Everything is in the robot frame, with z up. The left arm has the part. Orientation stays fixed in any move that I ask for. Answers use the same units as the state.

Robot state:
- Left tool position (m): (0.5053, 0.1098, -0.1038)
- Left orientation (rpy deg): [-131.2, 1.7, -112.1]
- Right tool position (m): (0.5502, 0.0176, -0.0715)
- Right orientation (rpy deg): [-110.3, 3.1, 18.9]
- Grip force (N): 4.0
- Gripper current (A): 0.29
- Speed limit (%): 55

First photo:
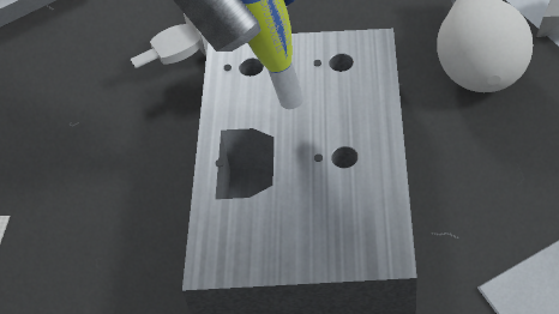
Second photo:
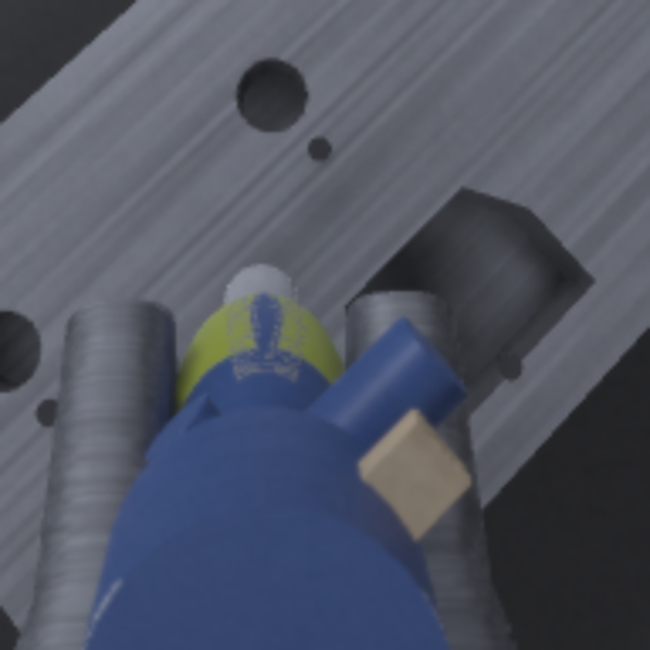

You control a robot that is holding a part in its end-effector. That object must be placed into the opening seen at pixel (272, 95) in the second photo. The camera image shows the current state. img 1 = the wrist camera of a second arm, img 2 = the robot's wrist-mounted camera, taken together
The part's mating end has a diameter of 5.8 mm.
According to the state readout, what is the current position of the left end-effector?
(0.5053, 0.1098, -0.1038)
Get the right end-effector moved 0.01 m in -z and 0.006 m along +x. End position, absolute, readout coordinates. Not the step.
(0.5562, 0.0176, -0.0815)
